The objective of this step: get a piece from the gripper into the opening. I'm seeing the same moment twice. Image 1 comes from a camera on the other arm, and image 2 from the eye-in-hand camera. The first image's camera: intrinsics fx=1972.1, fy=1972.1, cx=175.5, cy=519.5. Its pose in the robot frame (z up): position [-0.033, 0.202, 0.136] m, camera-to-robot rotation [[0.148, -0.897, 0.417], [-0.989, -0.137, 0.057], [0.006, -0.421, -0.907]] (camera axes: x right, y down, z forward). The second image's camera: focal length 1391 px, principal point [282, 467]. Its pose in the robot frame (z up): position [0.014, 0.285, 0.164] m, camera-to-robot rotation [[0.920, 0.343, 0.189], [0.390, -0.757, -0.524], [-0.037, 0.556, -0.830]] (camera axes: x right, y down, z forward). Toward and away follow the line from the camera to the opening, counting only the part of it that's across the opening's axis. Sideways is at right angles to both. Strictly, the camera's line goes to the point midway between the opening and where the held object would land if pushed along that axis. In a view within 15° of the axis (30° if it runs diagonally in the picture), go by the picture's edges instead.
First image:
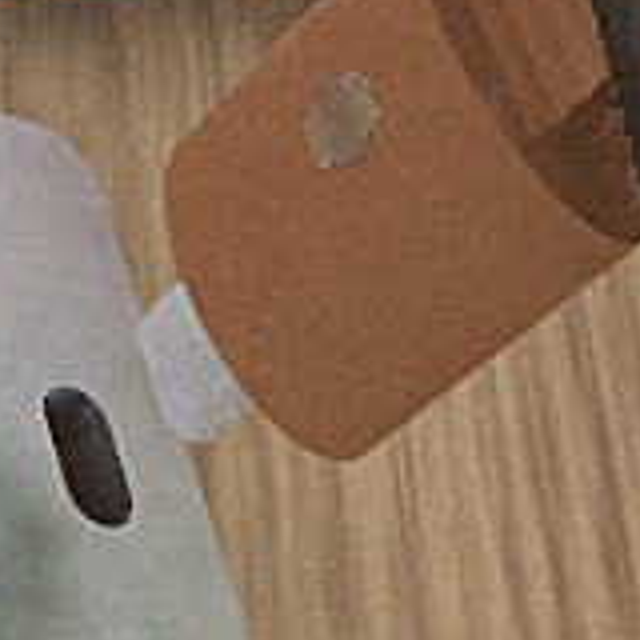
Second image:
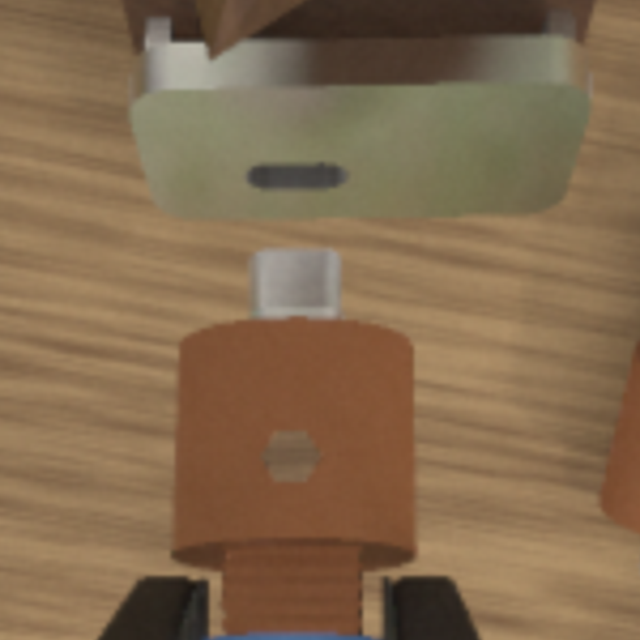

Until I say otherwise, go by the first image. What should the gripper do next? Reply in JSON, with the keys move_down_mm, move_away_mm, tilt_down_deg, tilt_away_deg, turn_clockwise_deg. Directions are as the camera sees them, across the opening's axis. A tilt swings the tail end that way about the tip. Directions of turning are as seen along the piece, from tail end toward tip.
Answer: {"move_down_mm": 0.0, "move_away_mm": 0.0, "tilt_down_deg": 0, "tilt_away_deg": 0, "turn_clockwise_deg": 0}
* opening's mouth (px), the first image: [88, 455]
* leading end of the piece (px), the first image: [174, 379]
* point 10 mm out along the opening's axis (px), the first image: [161, 391]
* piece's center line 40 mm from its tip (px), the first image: [545, 52]
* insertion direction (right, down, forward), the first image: [-0.60, 0.49, 0.63]
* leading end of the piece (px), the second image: [295, 257]
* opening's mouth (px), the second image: [296, 176]
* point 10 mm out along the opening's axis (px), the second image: [295, 246]
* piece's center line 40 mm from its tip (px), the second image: [293, 562]
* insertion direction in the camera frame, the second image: [0.01, -0.95, 0.30]
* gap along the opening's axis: 11.6 mm
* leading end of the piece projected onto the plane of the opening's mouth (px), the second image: [296, 176]
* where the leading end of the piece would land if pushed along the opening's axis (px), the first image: [88, 455]
